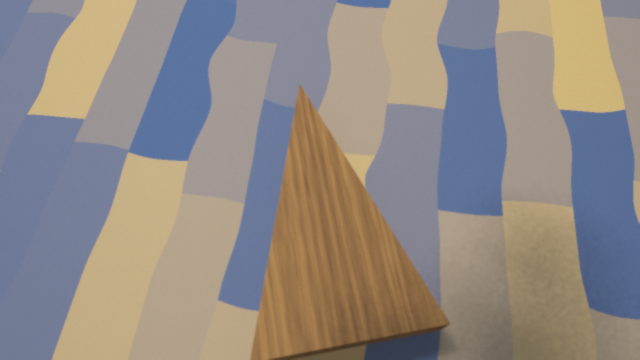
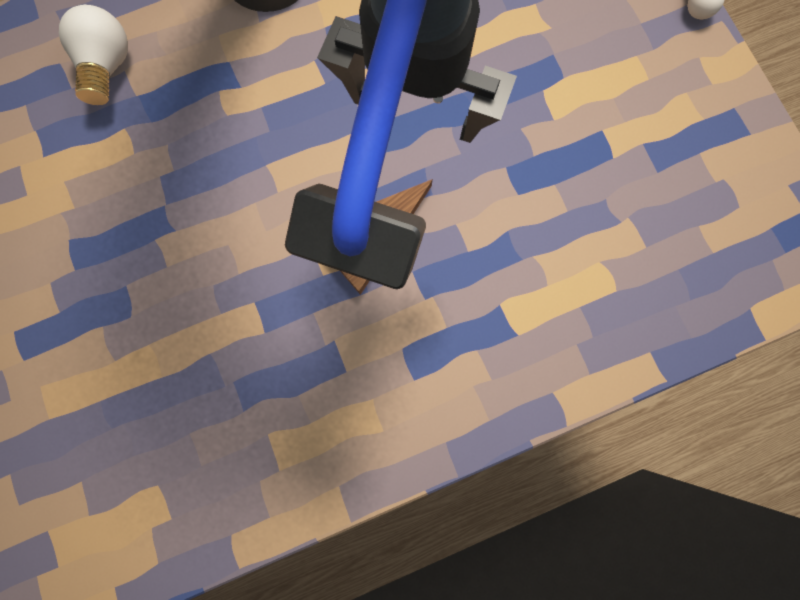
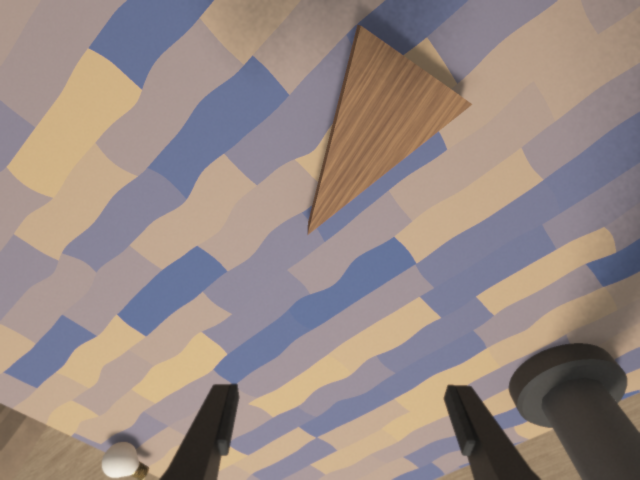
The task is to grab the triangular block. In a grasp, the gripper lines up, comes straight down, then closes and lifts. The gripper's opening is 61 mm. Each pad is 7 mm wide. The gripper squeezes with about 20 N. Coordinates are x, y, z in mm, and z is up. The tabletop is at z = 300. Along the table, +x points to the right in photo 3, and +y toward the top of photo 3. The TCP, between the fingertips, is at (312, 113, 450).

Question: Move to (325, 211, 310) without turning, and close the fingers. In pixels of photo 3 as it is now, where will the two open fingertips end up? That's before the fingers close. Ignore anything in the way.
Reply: (291, 5) and (418, 8)

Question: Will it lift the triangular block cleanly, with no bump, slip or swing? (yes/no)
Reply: no
